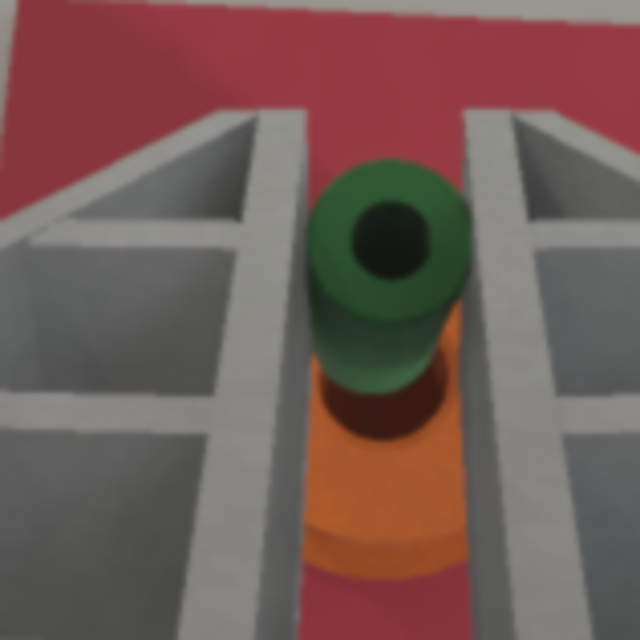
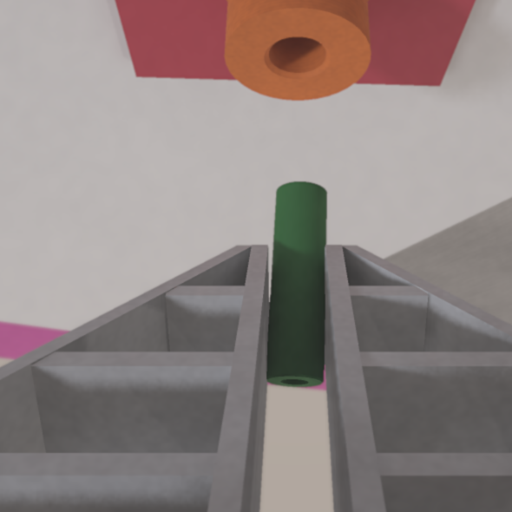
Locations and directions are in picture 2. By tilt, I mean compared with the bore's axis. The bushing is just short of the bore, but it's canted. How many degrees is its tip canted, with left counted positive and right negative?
-2°
